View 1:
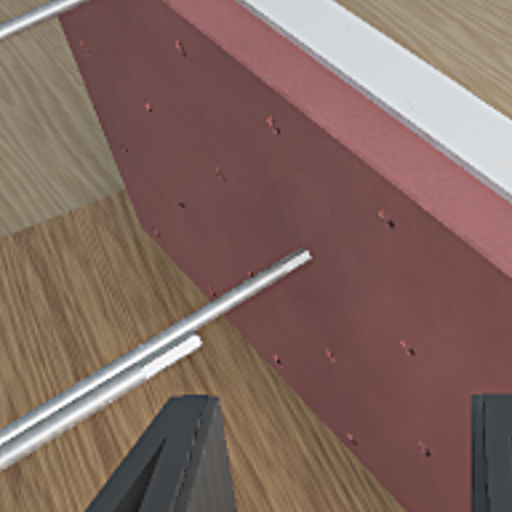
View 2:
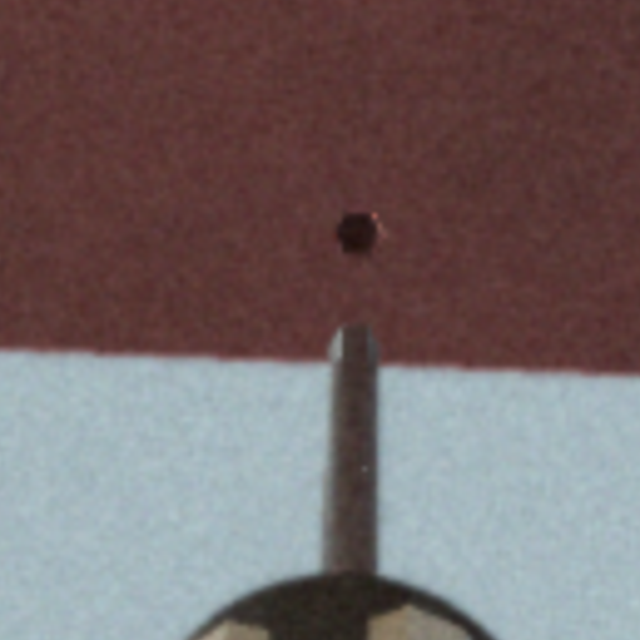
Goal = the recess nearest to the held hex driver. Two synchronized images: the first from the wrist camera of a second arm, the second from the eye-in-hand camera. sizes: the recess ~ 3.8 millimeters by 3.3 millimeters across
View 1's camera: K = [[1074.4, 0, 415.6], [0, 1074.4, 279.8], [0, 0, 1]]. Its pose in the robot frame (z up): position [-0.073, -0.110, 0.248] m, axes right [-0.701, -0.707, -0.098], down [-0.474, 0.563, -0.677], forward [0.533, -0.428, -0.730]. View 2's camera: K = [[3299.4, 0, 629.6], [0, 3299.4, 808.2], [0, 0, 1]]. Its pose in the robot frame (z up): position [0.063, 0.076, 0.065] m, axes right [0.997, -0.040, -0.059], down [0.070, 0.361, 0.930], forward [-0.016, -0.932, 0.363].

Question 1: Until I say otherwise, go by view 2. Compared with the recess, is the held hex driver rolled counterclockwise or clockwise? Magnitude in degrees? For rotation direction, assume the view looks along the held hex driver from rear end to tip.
Can't tell exactly from this view: probably between 9° clockwise and 19° counterclockwise. A closer look or another angle would help.
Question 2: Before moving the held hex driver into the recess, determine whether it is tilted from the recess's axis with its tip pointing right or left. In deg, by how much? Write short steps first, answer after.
Tip at (355, 344)
50 mm back along its center line: (349, 551)
If it were straight, that would be at (349, 550)
The difference has a component of 0.4 px left
At about 17.56 px/mm, that's 0.4 / 17.56 = 0.0 mm
Its rear end leans asin(0.0 / 50) = 0° that way
So: 0°
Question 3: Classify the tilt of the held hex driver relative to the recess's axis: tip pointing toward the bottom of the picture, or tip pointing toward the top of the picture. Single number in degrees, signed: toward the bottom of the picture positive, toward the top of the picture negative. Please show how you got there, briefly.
Tip at (355, 344)
50 mm back along its center line: (349, 551)
If it were straight, that would be at (349, 550)
The difference has a component of 0.1 px toward the bottom of the picture
At about 16.78 px/mm, that's 0.1 / 16.78 = 0.0 mm
Its rear end leans asin(0.0 / 50) = 0° that way
So: 0
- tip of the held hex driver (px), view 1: (197, 337)
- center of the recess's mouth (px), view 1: (387, 219)
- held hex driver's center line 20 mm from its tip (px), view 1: (84, 406)
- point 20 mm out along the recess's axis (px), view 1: (291, 278)
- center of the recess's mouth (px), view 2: (358, 234)
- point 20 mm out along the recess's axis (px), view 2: (357, 287)
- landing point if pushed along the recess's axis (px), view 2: (358, 234)
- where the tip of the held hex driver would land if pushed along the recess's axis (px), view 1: (387, 219)
